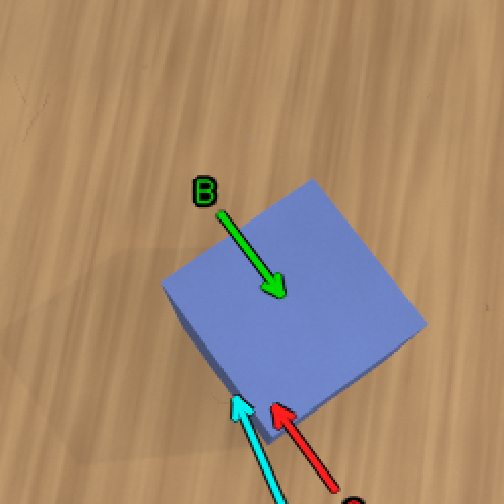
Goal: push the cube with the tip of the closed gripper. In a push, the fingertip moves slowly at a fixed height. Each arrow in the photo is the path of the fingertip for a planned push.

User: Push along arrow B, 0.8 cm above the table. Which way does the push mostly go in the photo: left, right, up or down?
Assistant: down

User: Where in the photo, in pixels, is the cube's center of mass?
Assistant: (288, 325)

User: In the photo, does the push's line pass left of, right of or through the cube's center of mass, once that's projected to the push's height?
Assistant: Right of it

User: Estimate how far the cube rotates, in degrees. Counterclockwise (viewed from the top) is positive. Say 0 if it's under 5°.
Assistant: -21
